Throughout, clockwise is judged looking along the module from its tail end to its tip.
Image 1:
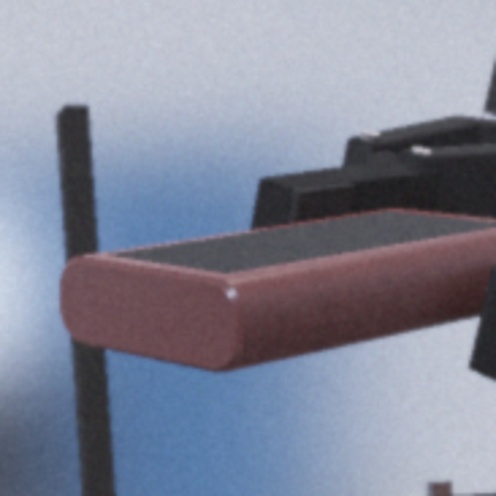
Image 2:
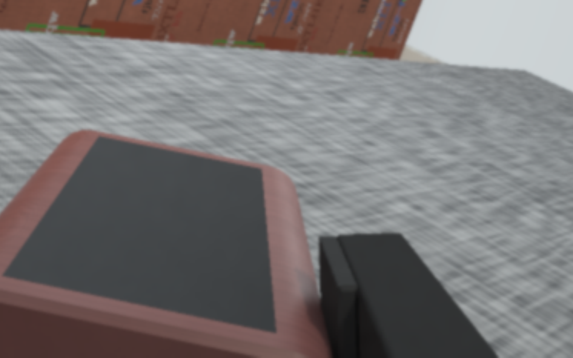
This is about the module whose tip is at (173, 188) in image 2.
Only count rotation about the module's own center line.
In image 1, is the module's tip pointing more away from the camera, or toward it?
Toward

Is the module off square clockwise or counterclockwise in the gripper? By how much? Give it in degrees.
12.3° clockwise

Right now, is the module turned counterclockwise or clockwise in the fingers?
Clockwise
